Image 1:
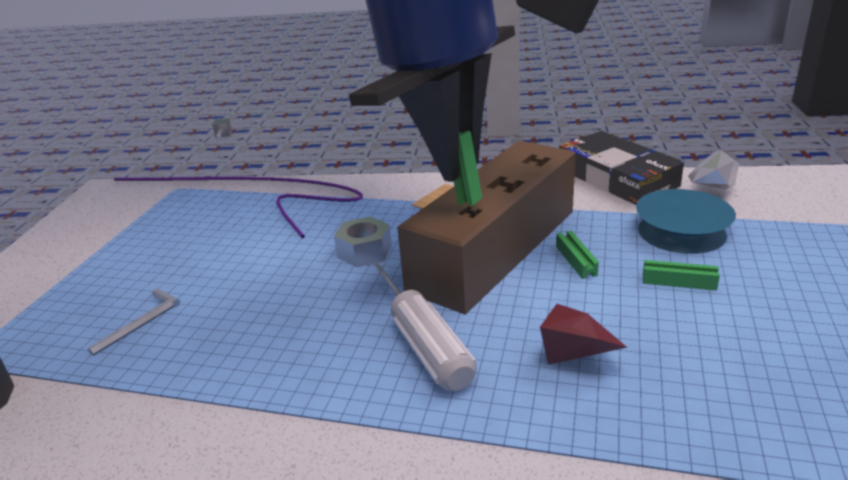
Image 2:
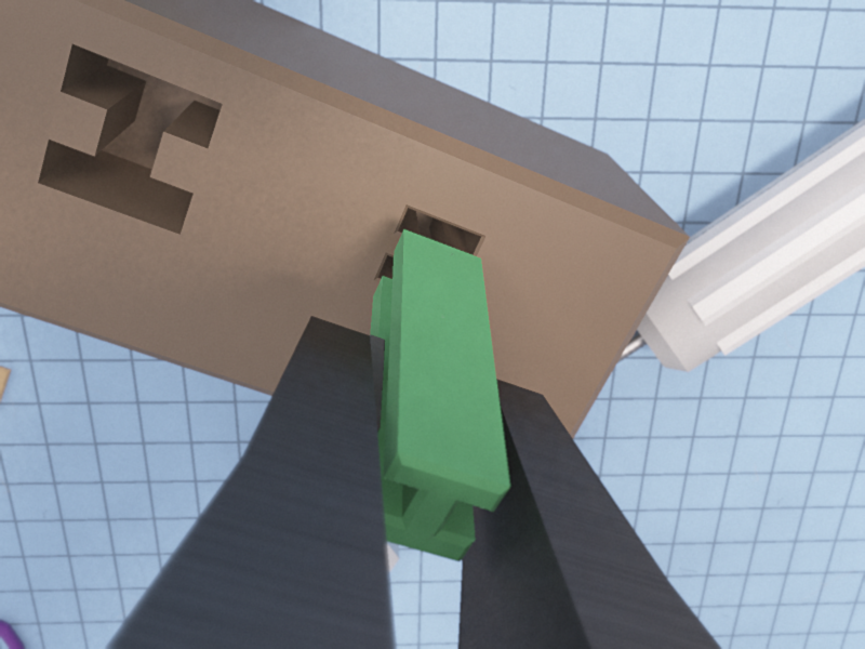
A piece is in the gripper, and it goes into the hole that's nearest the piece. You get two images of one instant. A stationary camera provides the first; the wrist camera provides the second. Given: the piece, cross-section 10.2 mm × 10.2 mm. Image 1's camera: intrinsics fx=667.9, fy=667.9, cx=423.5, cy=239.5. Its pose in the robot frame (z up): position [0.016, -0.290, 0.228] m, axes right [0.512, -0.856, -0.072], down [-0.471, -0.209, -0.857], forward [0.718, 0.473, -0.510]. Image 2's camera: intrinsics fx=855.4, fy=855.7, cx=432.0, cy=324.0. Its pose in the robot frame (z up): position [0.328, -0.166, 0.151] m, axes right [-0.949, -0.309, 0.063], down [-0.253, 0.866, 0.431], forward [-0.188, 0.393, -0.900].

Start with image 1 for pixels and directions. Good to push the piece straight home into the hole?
No. Swing the piece's tail end 8° to the right and 4° toward the viewer, pivoting on its tip. Shift the piece 0.7 mm toward the viewer. Then push it straight in.
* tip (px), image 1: (470, 201)
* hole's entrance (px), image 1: (470, 211)
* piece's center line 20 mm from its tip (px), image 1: (463, 169)
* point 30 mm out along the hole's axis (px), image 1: (468, 163)
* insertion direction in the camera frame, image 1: [0.07, 0.86, 0.51]
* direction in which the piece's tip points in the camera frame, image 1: [0.20, 0.88, 0.43]
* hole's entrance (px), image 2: (429, 258)
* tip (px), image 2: (426, 274)
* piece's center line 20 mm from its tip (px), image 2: (428, 371)
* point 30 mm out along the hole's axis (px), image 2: (447, 367)
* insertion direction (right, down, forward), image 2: [-0.06, -0.43, 0.90]
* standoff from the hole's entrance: 6.0 mm
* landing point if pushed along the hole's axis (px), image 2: (423, 257)
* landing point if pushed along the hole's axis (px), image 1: (470, 211)
